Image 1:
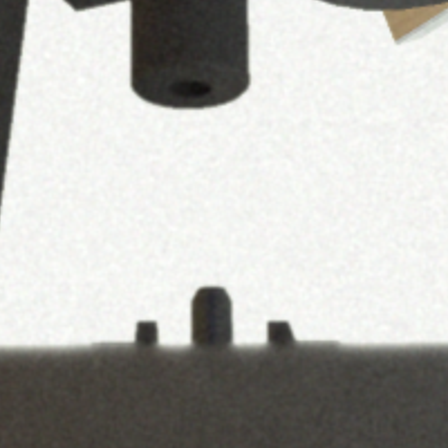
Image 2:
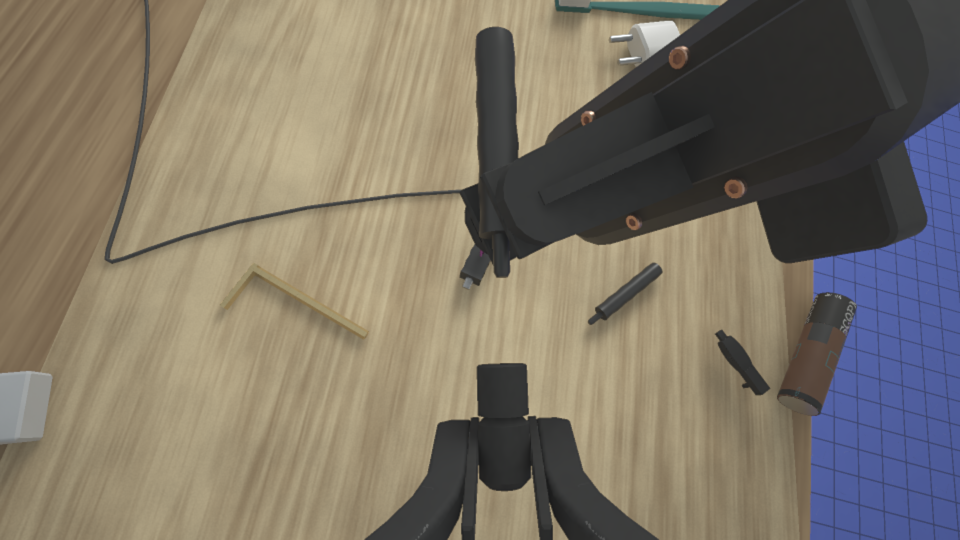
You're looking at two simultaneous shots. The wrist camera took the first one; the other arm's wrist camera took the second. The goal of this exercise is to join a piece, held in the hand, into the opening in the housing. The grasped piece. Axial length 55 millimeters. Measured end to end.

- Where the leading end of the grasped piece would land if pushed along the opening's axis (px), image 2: [504, 364]
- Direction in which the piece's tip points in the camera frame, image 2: [0.03, 0.99, -0.16]
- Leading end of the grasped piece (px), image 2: [502, 277]
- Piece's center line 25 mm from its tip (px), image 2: [498, 164]

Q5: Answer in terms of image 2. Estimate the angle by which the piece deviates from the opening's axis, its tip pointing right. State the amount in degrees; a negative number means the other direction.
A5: 0
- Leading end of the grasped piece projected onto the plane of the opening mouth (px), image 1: [208, 89]
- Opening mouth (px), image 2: [501, 364]
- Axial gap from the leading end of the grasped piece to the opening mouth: 18.0 mm

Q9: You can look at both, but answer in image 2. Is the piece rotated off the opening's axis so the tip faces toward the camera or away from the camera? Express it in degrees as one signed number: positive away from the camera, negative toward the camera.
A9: 0
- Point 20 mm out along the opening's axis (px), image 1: [192, 311]

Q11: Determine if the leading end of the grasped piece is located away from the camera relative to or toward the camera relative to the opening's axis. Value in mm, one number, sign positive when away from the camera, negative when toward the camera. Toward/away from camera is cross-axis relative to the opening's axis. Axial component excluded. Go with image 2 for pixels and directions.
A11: -1.5
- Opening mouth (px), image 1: [190, 89]
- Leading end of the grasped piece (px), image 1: [211, 289]
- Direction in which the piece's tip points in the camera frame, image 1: [-0.01, -0.97, 0.25]
